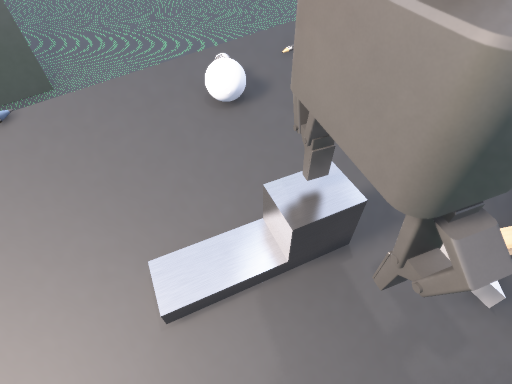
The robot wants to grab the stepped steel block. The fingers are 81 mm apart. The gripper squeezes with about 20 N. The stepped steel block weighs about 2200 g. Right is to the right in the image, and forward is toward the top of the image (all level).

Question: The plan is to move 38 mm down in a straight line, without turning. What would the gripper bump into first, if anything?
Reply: The stepped steel block
